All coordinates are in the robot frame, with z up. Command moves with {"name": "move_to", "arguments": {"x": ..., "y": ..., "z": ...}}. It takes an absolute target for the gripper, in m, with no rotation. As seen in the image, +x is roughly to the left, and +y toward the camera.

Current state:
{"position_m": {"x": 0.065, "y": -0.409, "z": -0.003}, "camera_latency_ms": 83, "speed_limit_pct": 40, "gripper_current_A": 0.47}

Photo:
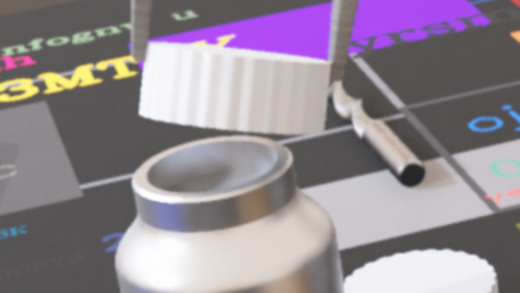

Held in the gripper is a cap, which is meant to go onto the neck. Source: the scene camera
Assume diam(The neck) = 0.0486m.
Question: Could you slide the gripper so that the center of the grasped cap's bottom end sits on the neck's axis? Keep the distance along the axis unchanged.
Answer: {"name": "move_to", "arguments": {"x": 0.073, "y": -0.411, "z": -0.003}}
